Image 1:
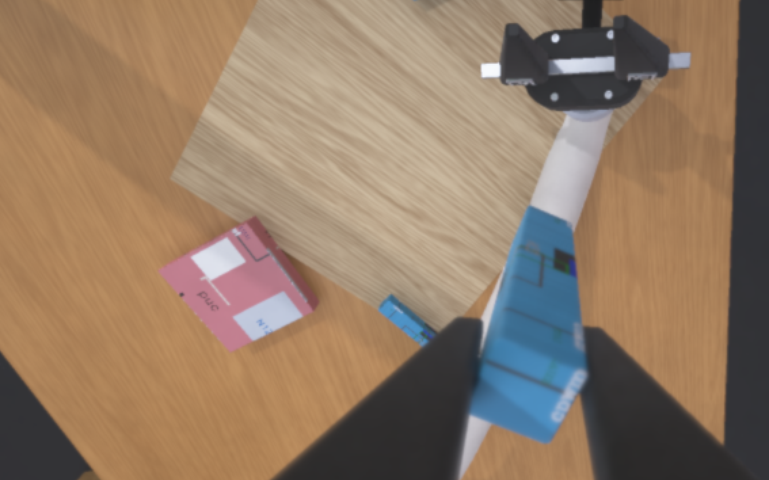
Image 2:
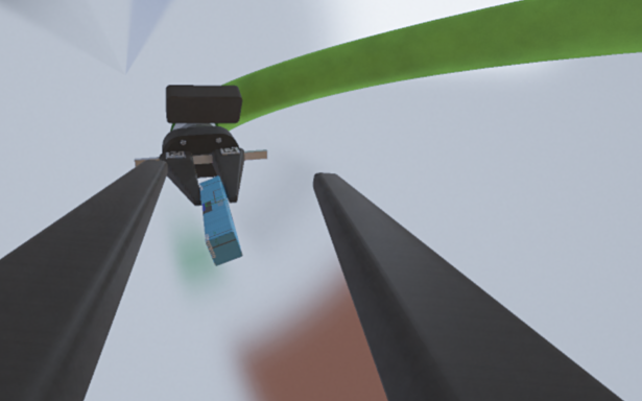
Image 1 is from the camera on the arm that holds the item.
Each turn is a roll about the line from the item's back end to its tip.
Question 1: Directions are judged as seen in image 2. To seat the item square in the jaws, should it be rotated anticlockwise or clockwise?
clockwise
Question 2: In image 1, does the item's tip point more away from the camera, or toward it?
away
